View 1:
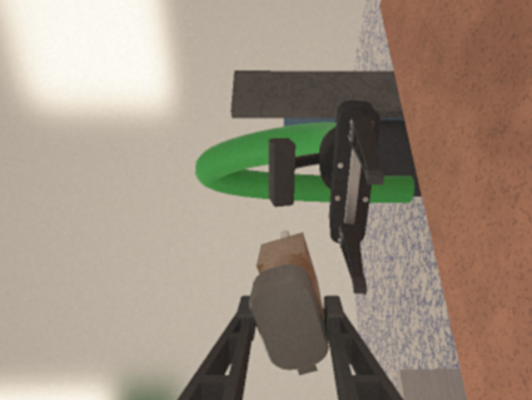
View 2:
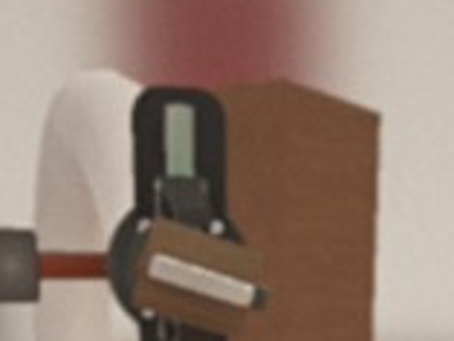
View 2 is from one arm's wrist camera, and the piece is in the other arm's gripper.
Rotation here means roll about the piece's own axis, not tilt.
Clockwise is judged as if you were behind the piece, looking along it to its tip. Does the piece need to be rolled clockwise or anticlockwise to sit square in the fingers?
Clockwise
